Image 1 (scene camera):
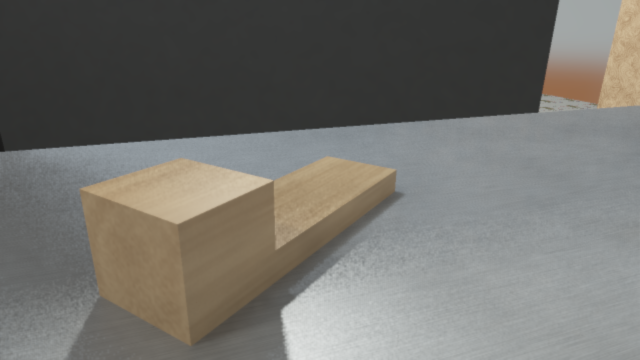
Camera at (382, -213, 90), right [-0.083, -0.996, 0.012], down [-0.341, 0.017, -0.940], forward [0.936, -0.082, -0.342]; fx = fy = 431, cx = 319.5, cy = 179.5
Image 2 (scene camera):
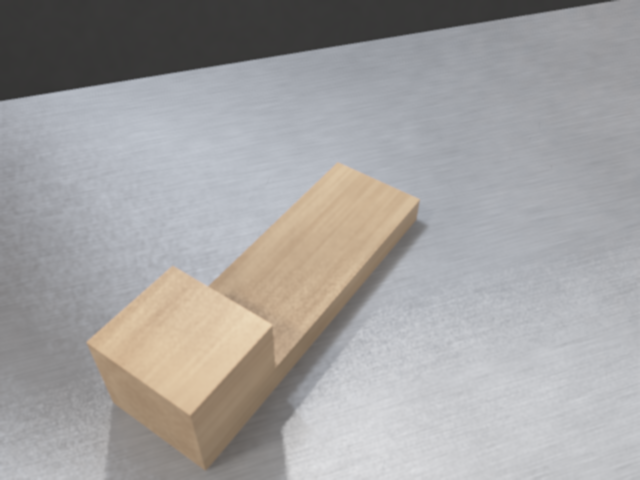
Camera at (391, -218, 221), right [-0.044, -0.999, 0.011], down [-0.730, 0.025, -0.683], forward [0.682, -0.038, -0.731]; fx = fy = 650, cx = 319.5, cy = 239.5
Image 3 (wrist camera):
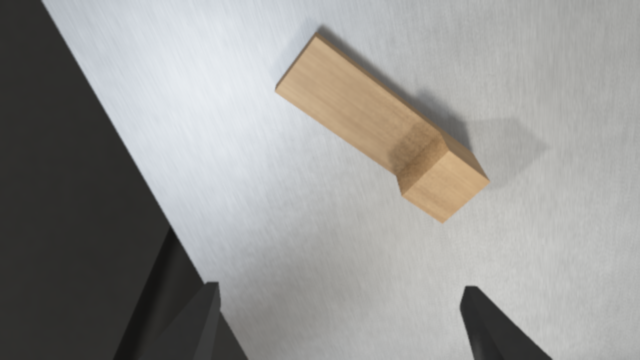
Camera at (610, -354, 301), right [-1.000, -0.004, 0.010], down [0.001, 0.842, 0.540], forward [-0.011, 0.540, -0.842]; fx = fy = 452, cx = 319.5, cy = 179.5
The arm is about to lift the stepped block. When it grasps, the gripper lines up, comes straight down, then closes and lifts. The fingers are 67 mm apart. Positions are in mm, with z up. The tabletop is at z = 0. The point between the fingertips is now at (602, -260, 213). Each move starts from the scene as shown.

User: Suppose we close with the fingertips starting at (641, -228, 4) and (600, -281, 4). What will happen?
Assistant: It's held firmly, and lifts cleanly.

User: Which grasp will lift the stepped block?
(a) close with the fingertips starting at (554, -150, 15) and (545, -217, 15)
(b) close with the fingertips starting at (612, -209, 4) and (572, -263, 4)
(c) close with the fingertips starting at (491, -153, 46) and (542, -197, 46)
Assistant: (b)

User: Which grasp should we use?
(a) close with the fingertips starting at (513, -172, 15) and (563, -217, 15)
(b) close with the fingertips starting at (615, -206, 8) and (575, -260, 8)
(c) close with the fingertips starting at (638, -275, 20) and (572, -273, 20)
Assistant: (b)

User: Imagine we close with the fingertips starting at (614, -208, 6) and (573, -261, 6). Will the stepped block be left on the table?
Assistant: No

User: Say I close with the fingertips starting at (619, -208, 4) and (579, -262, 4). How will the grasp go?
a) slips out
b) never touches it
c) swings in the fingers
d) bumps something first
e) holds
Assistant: e

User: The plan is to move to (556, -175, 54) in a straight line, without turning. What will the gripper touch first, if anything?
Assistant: Nothing

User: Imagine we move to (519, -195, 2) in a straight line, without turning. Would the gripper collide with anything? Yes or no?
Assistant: Yes
